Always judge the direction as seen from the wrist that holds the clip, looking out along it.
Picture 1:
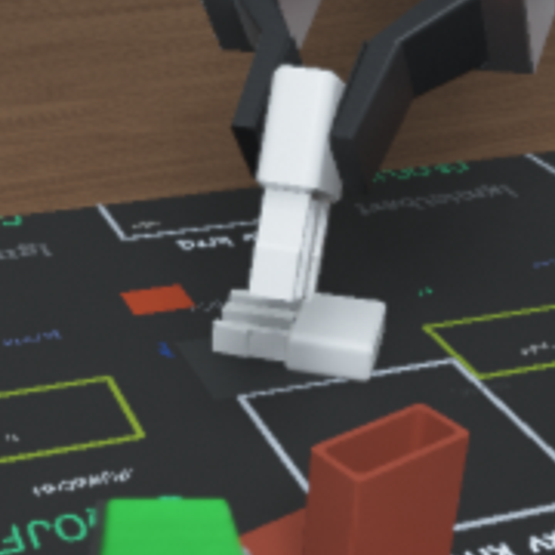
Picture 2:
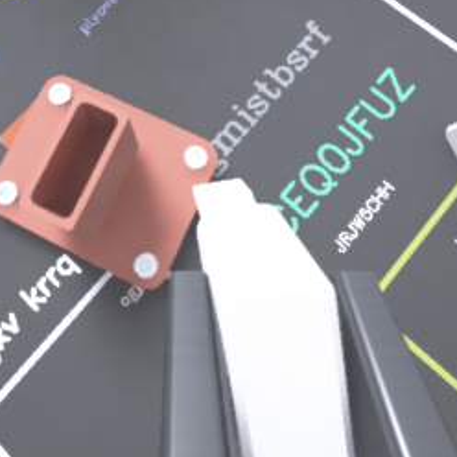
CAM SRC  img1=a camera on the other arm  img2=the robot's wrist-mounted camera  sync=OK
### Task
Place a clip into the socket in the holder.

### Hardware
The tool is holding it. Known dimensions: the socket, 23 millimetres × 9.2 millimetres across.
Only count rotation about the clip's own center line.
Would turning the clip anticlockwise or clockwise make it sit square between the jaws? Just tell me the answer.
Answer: clockwise
